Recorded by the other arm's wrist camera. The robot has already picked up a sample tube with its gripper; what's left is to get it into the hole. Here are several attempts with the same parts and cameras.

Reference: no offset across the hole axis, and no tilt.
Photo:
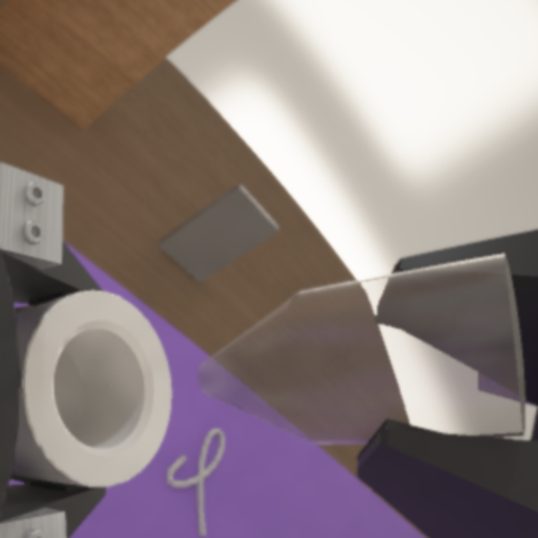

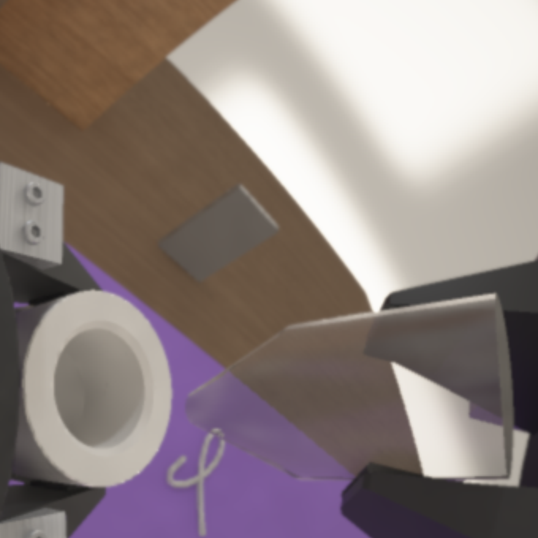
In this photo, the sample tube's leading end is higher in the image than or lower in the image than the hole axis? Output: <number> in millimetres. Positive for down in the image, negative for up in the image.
5

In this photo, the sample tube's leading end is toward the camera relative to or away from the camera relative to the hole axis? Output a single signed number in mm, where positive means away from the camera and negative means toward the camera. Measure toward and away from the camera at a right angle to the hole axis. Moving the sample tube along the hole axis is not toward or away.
-2

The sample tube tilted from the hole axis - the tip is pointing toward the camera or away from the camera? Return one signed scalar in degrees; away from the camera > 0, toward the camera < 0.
0

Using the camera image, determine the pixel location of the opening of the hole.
(107,387)

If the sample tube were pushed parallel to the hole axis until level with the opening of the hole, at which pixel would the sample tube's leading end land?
(103,412)

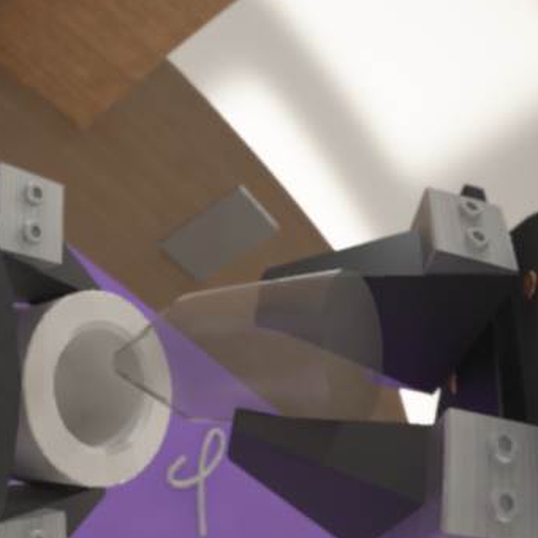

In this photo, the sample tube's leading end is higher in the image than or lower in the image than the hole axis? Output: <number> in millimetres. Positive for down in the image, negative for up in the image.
-5

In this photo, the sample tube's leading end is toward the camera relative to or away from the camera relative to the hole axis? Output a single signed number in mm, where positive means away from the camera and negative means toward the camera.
3

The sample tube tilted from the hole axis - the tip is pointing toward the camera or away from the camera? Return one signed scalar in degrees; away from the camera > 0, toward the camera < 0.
2

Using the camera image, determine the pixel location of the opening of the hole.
(107,387)

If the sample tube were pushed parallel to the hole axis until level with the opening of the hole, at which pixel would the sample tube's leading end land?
(115,363)

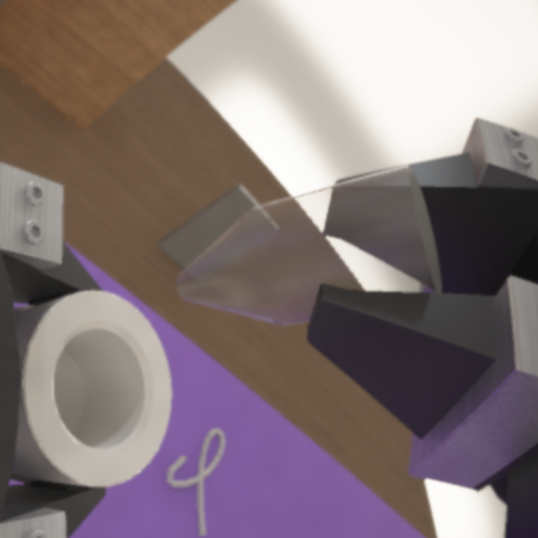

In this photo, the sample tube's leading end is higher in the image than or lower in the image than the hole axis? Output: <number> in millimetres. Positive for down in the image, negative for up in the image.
-19

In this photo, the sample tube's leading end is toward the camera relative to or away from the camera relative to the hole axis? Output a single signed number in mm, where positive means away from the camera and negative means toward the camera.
16

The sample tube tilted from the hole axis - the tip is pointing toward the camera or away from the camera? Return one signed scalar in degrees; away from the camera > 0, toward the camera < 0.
-5

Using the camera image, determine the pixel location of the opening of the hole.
(107,387)

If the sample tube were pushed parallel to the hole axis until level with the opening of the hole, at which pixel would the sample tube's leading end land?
(141,297)

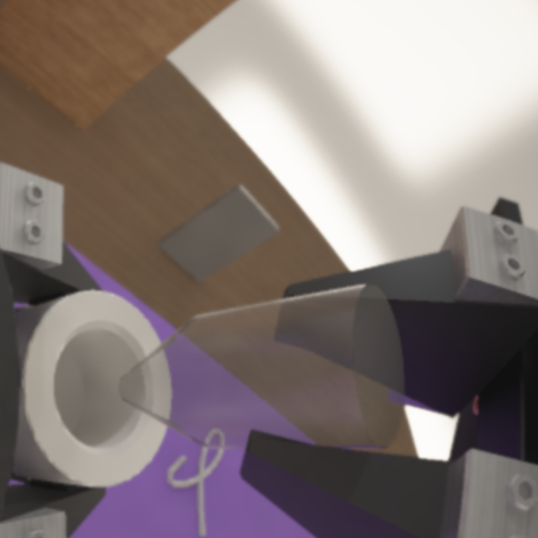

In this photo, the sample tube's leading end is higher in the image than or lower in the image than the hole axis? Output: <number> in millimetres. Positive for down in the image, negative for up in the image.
1

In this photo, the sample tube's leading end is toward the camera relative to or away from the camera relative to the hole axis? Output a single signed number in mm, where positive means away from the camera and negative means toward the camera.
0

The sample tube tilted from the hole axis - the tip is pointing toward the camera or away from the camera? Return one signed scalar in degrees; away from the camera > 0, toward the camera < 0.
0

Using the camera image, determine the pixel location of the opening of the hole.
(107,387)

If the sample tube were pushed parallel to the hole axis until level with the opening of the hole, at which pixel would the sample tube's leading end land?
(107,390)

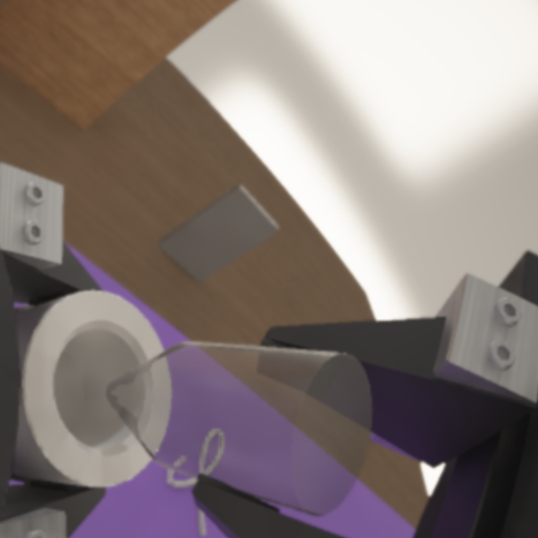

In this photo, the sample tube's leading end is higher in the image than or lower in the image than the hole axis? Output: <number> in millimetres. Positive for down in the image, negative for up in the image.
1

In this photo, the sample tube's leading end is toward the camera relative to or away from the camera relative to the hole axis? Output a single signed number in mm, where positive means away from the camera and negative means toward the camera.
2

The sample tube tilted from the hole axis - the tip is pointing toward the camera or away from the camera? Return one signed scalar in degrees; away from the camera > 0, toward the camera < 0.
7

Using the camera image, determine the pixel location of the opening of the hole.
(107,387)

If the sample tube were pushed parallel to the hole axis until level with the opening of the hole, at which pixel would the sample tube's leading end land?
(113,392)
